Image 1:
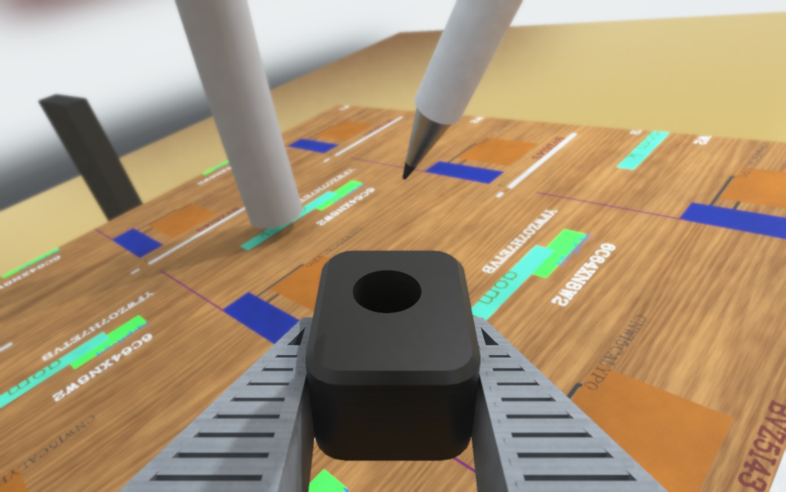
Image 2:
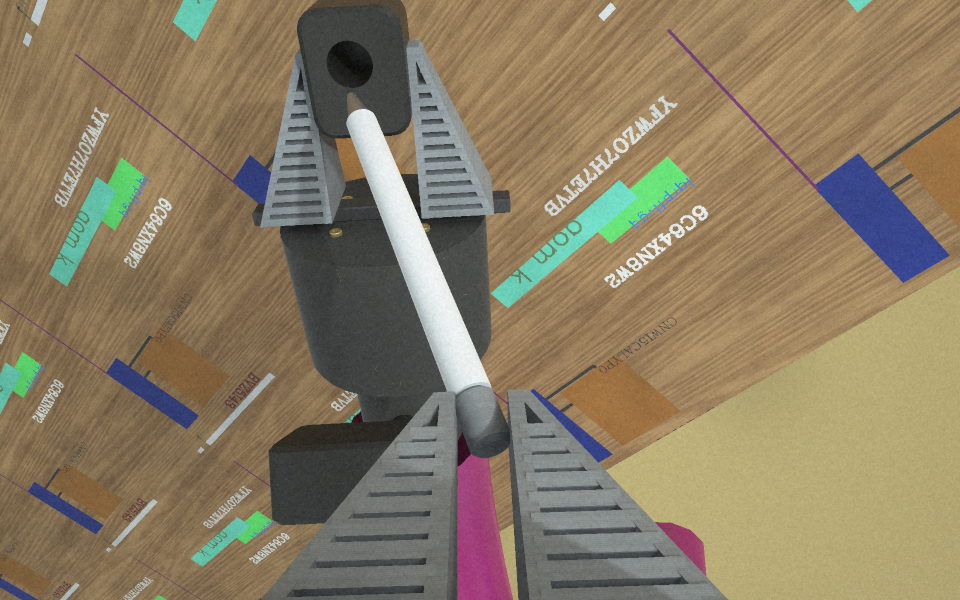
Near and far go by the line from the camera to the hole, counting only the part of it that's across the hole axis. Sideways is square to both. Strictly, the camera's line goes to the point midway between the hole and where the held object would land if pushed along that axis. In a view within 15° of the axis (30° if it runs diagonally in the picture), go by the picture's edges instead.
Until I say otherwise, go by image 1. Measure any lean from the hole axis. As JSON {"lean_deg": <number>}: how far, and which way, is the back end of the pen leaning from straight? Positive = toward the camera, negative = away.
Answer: {"lean_deg": 19}
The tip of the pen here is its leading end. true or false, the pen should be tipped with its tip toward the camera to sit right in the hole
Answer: true
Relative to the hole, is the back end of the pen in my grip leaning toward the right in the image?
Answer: Yes
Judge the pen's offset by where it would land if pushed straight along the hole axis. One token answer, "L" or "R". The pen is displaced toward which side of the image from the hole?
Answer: R
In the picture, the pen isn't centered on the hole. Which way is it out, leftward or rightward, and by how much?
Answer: Rightward, 3 mm
